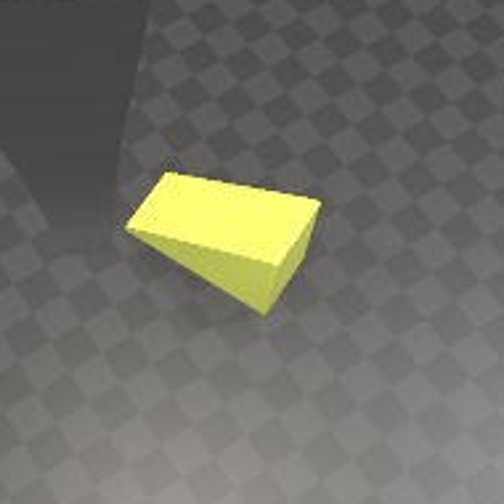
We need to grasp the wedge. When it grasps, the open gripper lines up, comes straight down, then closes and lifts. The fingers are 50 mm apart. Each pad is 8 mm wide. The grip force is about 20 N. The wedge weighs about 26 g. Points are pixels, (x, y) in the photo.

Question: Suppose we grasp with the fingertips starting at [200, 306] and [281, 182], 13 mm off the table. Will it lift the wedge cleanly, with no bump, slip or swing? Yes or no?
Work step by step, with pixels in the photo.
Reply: Way in: clear.
The fingers overlap it by 20 mm from their tips.
Width at the pads: 23 mm
Once gripped, the pads press on it head-on.
Weight: about 26 g
Center of mass: [237, 238], 2 mm horizontally from the middle of where it's gripped
The pads can hold that.
Answer: Yes
